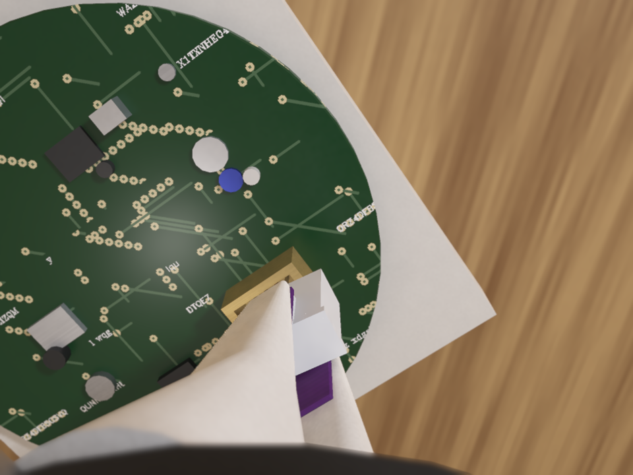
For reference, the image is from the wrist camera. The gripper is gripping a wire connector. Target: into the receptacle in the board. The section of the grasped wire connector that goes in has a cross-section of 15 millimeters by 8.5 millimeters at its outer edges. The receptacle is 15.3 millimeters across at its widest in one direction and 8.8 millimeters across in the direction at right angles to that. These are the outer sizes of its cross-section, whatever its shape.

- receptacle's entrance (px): (273, 307)
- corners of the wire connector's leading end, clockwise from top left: (255, 298), (320, 268), (339, 302), (274, 332)
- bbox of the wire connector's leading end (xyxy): [255, 268, 339, 332]
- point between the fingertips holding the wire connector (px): (293, 322)
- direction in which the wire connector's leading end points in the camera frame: [0.00, -0.30, 0.96]
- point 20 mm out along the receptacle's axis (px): (267, 354)
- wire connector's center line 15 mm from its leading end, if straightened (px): (295, 335)
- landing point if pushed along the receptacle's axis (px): (298, 283)
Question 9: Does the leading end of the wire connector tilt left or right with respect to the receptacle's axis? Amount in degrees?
right, 1°
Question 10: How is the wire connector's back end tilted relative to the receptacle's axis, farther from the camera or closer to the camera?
closer
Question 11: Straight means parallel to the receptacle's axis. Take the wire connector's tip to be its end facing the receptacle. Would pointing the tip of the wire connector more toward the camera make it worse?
No
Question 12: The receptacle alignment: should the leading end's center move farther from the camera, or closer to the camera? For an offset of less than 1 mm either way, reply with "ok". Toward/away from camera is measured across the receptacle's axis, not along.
farther
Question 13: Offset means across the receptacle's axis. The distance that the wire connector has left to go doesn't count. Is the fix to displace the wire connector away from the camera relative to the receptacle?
Yes
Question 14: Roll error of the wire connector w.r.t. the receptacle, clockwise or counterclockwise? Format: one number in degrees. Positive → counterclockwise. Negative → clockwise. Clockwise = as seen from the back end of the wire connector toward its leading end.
-9
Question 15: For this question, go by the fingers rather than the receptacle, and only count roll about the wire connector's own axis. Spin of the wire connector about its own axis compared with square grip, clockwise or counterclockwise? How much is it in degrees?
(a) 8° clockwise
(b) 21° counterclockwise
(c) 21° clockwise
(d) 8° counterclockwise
a
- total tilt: 3°
